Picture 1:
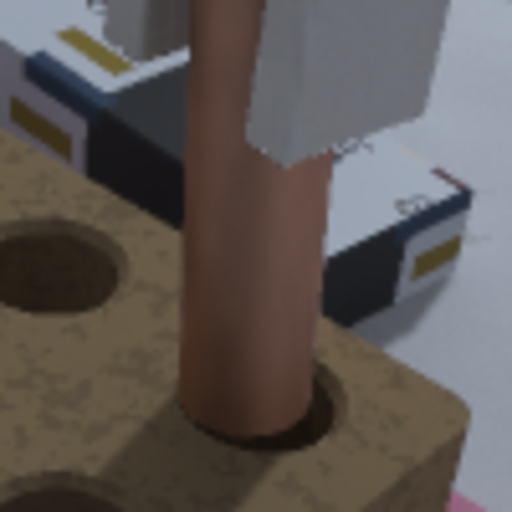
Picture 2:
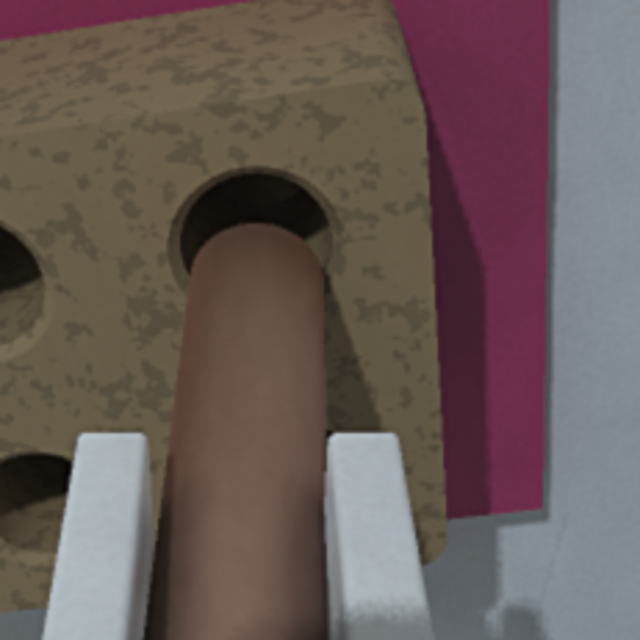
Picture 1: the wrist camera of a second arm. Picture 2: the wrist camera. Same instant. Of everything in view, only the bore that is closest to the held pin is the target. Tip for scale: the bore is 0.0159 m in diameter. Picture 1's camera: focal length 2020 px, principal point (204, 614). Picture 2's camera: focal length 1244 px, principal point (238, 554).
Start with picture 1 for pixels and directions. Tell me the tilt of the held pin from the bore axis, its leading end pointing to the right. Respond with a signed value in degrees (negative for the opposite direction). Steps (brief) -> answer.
Leading end at (243, 401)
20 mm back along its center line: (253, 242)
If it were straight, that would be at (267, 243)
The difference has a component of 13.5 px to the left
At about 10.28 px/mm, that's 13.5 / 10.28 = 1.3 mm
Its back end leans asin(1.3 / 20) = 4° that way, so its leading end points to the right
Final answer: 4
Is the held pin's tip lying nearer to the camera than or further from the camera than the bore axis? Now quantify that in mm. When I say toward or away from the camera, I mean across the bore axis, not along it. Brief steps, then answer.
Picture 1: leading end at (243, 401), bore at (262, 395)
Picture 2: leading end at (257, 277), bore at (256, 250)
Let g be the gap along the axis, d the offset away from picture 1's camera, and s the offset to the right in picture 1
s ≈ -1.8 mm
In picture 1 it looks -0.9 mm out along the axis: 0.78 g + 0.63 d = -0.9
In picture 2 it looks 2.7 mm out along the axis: 0.46 g - 0.67 d - 0.58 s = 2.7
Solving: g = 0.5 mm, d = -2.1 mm
Final answer: nearer, 2.1 mm
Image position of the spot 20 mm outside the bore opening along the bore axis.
(286, 238)
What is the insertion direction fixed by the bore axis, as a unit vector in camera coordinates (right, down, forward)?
[-0.10, 0.70, 0.71]
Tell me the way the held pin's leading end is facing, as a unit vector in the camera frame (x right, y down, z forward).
[-0.04, 0.70, 0.71]
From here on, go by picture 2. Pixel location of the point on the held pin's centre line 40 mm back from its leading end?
(241, 539)
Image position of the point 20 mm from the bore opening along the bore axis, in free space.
(258, 354)
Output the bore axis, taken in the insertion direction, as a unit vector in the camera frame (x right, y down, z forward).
[0.00, -0.66, 0.75]
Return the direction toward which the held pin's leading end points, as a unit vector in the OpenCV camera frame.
[0.04, -0.70, 0.71]
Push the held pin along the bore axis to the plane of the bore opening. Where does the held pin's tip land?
(256, 274)
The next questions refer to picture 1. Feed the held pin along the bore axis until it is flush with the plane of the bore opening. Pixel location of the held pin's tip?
(243, 405)
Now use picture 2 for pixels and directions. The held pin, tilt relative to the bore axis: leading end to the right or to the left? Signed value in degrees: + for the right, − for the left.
3
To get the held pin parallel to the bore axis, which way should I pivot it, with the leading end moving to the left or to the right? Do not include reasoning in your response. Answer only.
left
